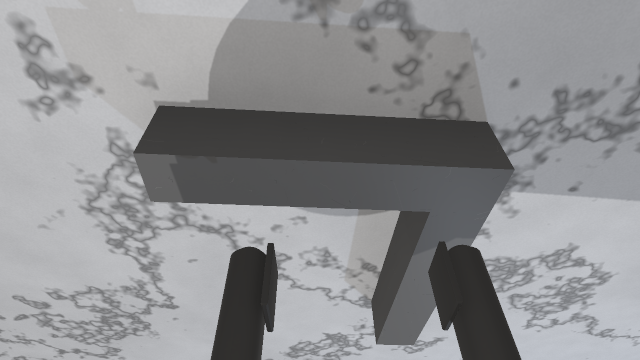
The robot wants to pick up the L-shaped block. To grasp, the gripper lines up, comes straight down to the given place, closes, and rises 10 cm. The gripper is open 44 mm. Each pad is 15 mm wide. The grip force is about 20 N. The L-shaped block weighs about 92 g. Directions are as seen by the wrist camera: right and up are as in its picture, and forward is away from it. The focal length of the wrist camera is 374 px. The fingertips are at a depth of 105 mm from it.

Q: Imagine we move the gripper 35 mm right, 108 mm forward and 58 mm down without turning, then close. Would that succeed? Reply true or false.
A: false

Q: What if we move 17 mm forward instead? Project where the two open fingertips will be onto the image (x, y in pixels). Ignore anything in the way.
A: [282, 247] and [417, 245]

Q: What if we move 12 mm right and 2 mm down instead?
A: [319, 265] and [475, 264]

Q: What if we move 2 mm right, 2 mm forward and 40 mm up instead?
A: [284, 117] and [437, 116]

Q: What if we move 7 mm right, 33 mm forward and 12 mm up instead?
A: [304, 206] and [423, 205]
